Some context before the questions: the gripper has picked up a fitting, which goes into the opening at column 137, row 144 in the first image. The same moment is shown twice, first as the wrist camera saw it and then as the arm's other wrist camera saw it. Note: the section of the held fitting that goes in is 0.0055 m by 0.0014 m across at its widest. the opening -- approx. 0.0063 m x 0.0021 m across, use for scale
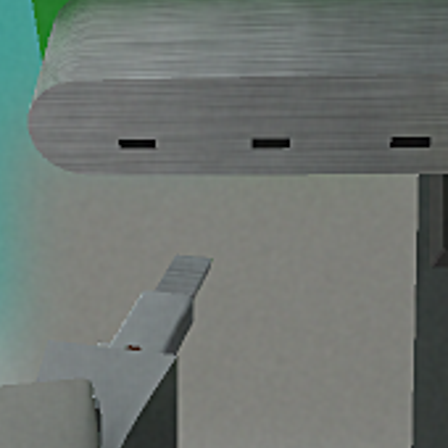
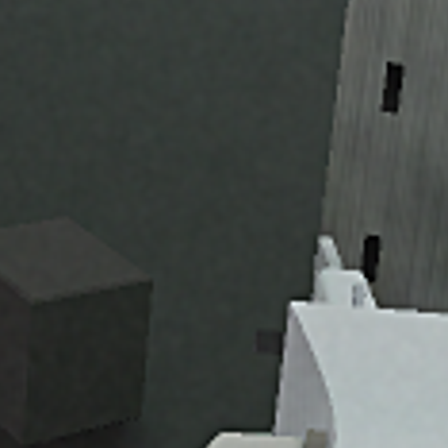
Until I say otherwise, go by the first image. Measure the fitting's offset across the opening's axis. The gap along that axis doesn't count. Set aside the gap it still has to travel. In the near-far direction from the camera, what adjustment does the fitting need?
Move it farther from the camera.
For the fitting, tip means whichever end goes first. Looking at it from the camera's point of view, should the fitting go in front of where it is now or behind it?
behind
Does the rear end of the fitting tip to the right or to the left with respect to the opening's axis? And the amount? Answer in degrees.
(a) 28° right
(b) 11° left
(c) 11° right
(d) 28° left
b
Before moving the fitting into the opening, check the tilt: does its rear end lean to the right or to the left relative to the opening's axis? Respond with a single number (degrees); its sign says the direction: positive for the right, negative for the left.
-11
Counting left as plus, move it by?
11.5 mm
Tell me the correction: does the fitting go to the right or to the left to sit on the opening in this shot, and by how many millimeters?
To the left, 11.5 millimeters
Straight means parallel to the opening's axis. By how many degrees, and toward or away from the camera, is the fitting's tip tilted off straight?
18 degrees, away from the camera.
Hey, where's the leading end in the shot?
(194, 260)
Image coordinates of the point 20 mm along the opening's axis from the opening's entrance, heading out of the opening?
(124, 222)
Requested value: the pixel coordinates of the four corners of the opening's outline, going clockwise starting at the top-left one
(118, 139), (155, 139), (156, 149), (119, 149)
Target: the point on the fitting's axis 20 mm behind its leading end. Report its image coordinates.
(161, 318)
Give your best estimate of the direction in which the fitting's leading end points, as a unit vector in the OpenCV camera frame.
[0.33, -0.41, 0.85]
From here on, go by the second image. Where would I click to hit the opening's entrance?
(392, 88)
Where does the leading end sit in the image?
(321, 261)
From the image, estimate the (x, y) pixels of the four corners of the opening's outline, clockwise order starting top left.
(387, 61), (404, 65), (398, 114), (381, 111)
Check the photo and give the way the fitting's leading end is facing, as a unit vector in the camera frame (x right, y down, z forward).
[-0.15, -0.22, 0.96]
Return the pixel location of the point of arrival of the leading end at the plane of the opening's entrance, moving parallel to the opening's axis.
(380, 177)
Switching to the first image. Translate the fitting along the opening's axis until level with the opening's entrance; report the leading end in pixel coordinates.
(205, 143)
